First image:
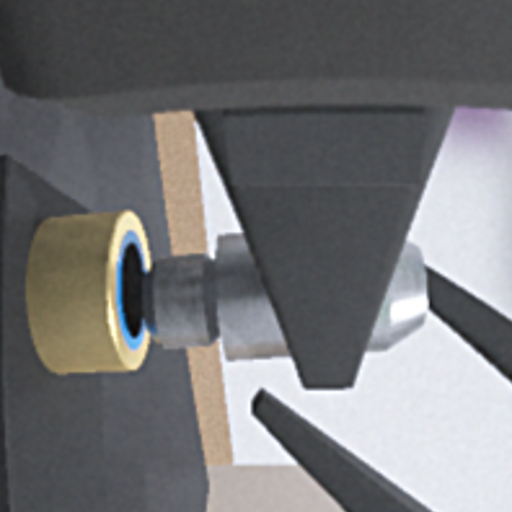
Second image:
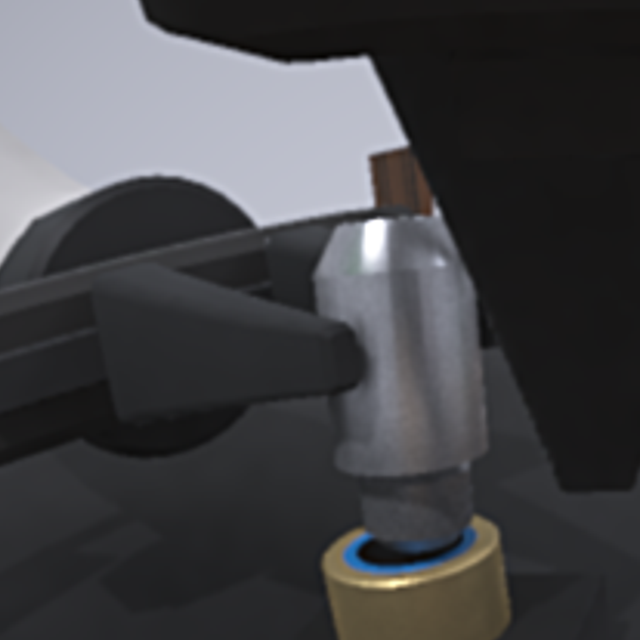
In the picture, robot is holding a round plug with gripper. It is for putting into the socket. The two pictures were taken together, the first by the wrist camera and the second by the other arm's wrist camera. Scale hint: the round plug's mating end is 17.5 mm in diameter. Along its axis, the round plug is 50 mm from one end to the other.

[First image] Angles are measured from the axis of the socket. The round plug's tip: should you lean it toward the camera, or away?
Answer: away
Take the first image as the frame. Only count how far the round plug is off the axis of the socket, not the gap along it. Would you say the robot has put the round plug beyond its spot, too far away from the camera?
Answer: Yes
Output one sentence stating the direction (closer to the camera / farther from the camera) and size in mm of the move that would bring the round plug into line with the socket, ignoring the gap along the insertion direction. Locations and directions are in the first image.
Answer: Move it 3.0 mm closer to the camera.
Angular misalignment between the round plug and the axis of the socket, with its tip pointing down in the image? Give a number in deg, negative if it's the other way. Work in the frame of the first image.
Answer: 3
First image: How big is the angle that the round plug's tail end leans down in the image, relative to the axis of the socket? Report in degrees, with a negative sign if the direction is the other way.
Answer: -3
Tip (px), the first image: (149, 304)
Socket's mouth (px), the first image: (133, 290)
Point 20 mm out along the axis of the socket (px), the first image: (241, 285)
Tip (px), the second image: (421, 538)
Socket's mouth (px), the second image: (409, 544)
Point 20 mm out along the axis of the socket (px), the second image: (390, 428)
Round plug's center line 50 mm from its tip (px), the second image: (389, 222)
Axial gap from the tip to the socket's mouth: 2.2 mm
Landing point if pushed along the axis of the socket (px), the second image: (423, 550)
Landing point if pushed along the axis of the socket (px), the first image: (138, 305)
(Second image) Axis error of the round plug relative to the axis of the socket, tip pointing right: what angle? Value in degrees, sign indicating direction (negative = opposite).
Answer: -3
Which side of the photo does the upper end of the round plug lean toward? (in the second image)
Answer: The right.
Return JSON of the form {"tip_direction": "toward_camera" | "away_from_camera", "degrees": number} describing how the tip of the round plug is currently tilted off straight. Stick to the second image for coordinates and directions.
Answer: {"tip_direction": "toward_camera", "degrees": 2}
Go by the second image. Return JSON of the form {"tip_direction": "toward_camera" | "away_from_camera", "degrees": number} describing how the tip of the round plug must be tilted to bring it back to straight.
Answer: {"tip_direction": "away_from_camera", "degrees": 2}
